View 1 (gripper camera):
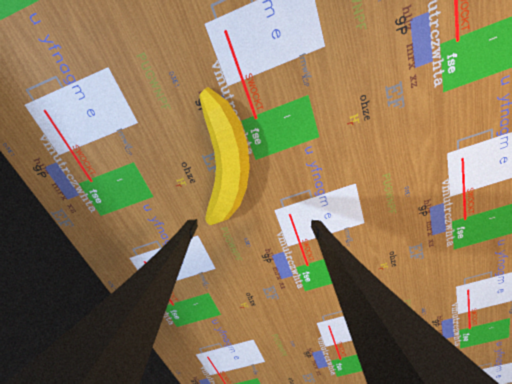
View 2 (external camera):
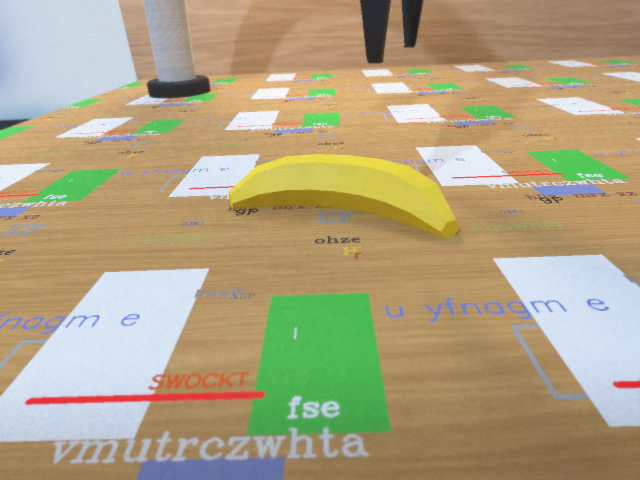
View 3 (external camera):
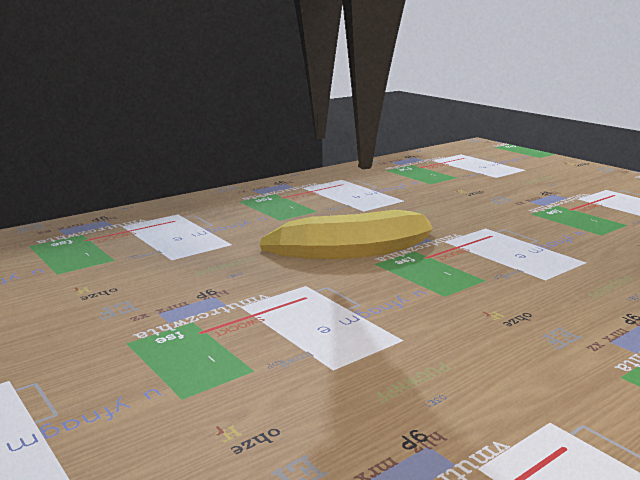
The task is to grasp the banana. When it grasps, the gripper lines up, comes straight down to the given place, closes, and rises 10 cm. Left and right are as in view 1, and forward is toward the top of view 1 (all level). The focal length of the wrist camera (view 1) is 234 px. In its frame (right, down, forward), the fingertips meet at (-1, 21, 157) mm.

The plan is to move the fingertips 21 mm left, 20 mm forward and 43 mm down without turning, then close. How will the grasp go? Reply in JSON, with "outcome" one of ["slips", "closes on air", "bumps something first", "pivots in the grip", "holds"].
{"outcome": "closes on air"}

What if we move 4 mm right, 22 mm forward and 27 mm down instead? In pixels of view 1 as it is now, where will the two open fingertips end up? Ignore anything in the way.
(208, 179) and (311, 179)

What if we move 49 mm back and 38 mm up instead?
(190, 327) and (318, 327)

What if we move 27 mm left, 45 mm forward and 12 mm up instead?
(136, 162) and (273, 162)

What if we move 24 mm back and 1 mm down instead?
(201, 251) and (307, 251)
